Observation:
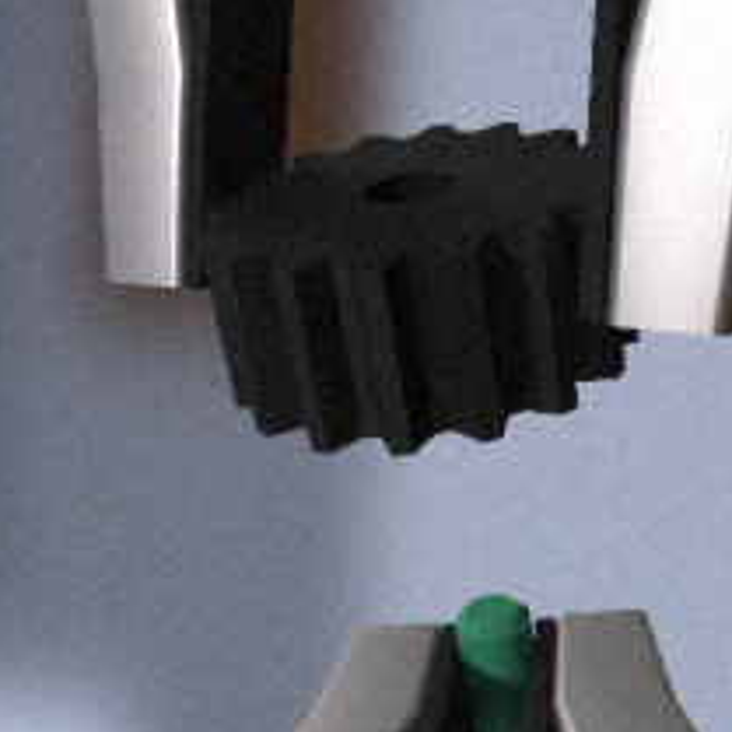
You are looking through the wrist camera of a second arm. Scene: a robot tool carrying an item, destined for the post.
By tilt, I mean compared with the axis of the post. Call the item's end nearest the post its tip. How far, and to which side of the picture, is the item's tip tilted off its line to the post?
2° to the right
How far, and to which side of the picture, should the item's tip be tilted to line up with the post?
2° to the left
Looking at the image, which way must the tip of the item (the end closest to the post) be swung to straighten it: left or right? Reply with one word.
left
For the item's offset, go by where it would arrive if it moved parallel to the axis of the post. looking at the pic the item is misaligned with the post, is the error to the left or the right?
to the left
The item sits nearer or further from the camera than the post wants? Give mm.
Nearer, 4.0 mm.
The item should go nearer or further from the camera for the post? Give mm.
Further, 4.0 mm.
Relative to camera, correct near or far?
Far
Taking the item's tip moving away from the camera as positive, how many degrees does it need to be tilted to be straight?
-2°
